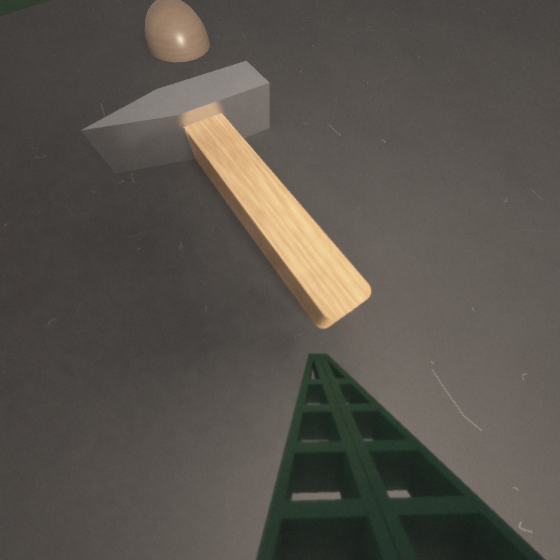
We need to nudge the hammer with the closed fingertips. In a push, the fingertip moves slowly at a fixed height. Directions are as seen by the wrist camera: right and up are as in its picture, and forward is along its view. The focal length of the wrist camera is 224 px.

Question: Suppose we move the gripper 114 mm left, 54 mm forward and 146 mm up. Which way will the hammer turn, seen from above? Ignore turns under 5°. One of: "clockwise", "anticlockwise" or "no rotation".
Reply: clockwise

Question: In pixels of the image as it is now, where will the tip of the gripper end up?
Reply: (134, 111)

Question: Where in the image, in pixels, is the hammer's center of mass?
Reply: (205, 123)
